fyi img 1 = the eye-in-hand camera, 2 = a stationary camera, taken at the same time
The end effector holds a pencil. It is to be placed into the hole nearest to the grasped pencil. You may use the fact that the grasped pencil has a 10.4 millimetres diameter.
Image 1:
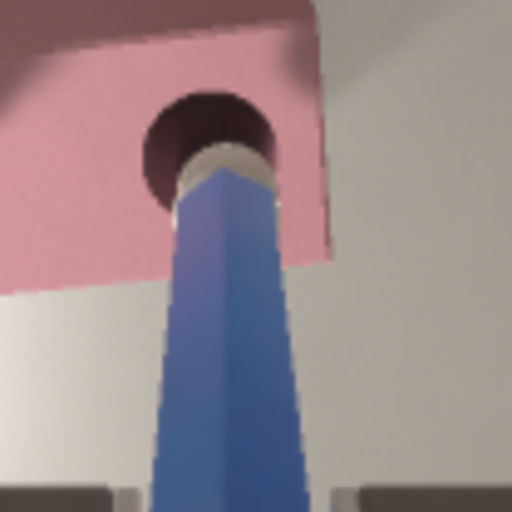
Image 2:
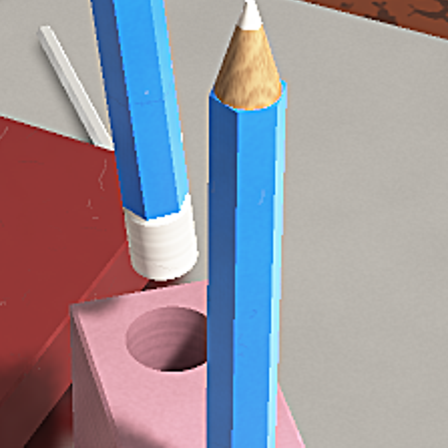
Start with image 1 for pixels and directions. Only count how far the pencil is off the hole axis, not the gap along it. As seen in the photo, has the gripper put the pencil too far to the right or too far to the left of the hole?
It has put it too far to the right.
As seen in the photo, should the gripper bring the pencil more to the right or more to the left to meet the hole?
It should bring it more to the left.
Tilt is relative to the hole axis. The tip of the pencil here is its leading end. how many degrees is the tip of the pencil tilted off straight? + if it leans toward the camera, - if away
-6°
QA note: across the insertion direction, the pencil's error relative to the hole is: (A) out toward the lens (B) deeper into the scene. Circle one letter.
A
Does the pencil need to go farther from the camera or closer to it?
Farther from the camera, by 1 mm.
